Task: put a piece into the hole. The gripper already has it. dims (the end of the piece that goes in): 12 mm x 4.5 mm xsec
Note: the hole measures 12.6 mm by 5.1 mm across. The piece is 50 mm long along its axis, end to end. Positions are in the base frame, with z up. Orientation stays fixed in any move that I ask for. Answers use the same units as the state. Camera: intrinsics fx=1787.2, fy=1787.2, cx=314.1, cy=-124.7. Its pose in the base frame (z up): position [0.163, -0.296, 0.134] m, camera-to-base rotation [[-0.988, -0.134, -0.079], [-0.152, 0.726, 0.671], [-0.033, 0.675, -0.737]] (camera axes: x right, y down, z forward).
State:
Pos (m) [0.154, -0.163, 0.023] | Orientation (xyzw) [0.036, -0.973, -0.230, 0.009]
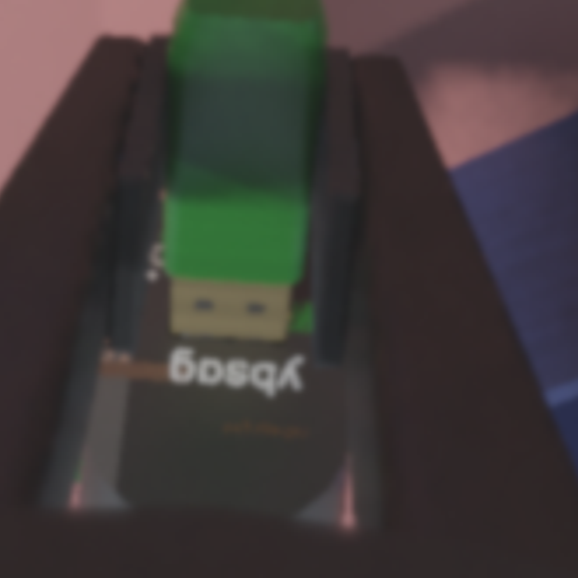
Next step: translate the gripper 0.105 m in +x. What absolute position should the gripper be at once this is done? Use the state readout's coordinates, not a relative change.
[0.259, -0.163, 0.023]

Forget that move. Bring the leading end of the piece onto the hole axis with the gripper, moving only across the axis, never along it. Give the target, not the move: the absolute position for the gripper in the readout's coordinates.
[0.154, -0.163, 0.023]
